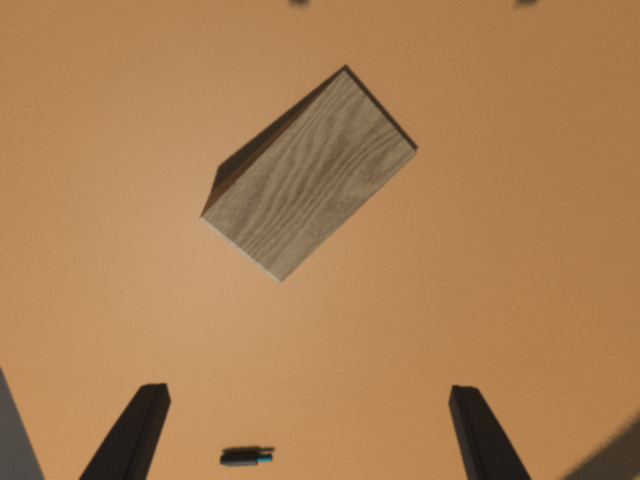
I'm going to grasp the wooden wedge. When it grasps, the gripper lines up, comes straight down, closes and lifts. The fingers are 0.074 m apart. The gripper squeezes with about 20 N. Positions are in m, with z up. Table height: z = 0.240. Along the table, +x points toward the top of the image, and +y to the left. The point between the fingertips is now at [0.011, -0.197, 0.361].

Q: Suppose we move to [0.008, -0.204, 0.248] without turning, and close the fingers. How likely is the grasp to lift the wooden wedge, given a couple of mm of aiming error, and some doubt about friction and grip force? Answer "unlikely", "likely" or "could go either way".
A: unlikely

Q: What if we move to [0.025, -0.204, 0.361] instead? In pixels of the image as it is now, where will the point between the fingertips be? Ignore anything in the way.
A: [338, 354]

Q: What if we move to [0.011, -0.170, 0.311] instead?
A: [237, 275]

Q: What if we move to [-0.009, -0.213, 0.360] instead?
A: [366, 434]

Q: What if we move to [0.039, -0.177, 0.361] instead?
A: [220, 311]

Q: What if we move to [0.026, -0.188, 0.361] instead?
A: [272, 352]
